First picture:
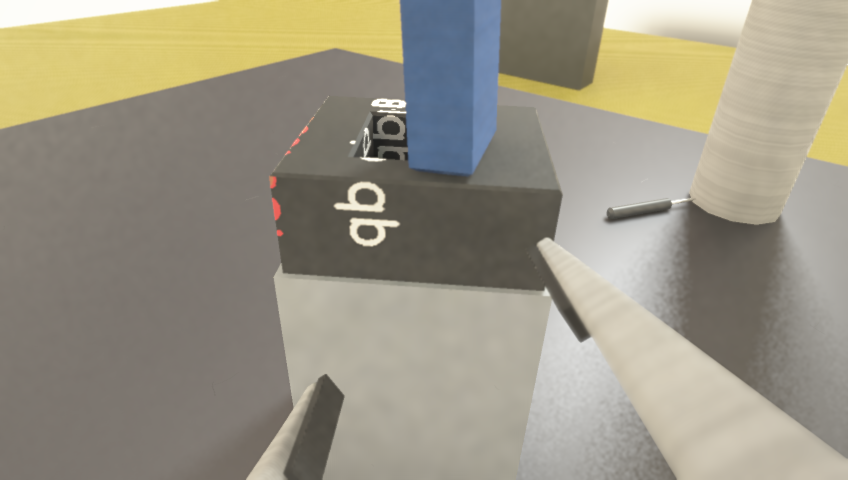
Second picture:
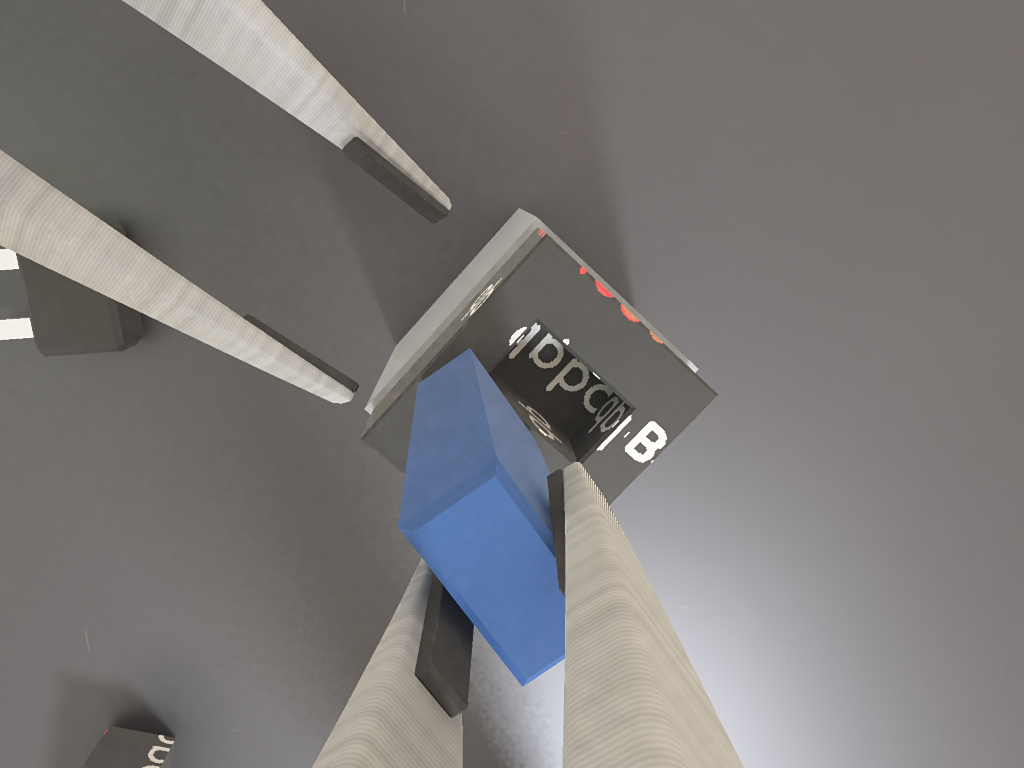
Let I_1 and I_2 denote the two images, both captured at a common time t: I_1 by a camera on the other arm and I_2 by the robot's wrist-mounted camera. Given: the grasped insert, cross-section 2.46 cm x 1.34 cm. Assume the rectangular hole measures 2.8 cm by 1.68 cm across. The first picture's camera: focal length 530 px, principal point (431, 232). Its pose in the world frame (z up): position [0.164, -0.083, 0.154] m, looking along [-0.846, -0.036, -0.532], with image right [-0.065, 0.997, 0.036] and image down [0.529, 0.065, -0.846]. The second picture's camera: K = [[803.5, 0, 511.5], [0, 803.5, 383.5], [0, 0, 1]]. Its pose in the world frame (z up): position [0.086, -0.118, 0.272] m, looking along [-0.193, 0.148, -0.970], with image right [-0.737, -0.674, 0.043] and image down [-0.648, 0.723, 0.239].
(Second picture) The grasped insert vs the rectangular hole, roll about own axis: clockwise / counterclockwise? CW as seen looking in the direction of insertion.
clockwise
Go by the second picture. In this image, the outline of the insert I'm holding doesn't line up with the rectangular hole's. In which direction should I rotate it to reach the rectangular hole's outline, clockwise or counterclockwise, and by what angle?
Counterclockwise, 13°.
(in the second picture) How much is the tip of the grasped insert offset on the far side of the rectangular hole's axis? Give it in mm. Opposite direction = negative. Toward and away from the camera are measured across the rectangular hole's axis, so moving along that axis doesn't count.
0.1
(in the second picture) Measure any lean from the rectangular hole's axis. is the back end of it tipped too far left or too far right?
right
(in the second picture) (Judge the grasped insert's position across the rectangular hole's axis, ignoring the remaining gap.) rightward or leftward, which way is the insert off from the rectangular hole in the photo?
leftward
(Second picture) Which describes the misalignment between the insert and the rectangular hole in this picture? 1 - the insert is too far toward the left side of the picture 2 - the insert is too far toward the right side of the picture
1
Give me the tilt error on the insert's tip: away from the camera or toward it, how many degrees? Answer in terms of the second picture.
Away from the camera, 2°
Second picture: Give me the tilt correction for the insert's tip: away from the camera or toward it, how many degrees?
Toward the camera, 2°
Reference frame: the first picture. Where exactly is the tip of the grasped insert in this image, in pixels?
(455, 152)
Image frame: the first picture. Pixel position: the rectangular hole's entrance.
(397, 134)
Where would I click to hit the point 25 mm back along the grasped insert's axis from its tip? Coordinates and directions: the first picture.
(455, 35)
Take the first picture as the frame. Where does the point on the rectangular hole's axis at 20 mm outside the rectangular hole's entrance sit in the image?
(398, 48)
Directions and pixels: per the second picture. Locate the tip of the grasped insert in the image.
(477, 411)
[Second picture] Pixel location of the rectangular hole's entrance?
(557, 394)
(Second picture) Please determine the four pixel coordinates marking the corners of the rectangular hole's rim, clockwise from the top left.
(536, 322), (631, 408), (578, 463), (483, 380)
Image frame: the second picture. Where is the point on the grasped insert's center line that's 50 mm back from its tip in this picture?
(491, 484)
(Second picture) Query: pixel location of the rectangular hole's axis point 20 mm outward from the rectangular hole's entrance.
(568, 421)
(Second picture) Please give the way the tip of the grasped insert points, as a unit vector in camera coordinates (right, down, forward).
[-0.09, -0.19, 0.98]
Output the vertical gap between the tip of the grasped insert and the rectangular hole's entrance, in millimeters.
0.7 mm
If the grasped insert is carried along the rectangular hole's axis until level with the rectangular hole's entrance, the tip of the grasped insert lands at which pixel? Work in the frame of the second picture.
(477, 410)
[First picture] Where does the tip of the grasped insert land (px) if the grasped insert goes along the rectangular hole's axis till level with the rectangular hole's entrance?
(455, 155)
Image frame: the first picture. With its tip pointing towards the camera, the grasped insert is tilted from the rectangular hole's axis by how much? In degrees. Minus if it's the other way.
0
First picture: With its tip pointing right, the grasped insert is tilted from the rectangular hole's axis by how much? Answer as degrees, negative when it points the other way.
4
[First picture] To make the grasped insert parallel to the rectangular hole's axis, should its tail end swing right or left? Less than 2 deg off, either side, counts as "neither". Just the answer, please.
right
